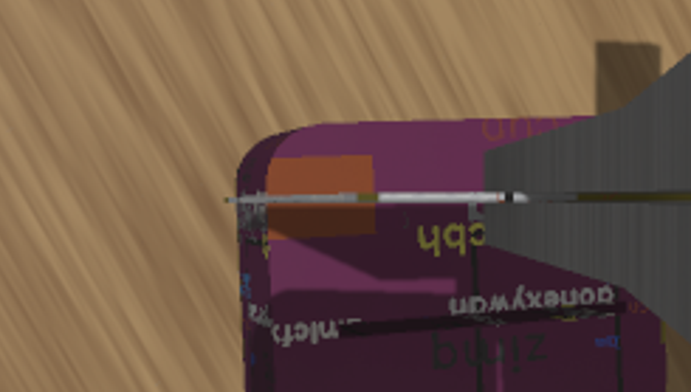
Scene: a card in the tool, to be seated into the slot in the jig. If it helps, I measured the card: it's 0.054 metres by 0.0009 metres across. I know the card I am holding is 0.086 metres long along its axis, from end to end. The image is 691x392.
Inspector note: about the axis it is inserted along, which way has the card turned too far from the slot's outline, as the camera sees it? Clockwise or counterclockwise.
clockwise

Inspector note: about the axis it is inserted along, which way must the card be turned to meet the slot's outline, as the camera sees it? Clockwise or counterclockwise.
counterclockwise

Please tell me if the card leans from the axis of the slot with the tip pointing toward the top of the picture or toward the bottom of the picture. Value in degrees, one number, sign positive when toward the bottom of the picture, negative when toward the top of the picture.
1

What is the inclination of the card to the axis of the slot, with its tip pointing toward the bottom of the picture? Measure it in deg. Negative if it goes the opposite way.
1

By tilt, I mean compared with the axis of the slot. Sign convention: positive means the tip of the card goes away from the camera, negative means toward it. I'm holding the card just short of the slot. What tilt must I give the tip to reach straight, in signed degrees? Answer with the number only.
3

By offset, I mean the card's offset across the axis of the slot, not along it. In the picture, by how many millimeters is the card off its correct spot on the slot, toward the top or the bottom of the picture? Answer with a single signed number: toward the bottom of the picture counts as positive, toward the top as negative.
-18.1 mm

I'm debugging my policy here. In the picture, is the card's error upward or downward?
Upward

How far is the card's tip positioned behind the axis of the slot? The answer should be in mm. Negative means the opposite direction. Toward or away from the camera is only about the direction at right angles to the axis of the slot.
-25.5

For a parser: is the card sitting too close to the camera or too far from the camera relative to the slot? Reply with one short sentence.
It is too close to the camera.
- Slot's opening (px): (489, 318)
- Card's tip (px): (383, 199)
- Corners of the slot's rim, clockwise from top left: (340, 324), (625, 301), (626, 313), (341, 337)
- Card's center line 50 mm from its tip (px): (491, 198)
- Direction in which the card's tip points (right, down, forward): [-0.42, 0.01, 0.91]
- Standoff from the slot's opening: 9.9 mm
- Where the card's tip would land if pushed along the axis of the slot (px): (369, 199)
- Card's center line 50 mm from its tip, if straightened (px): (473, 200)
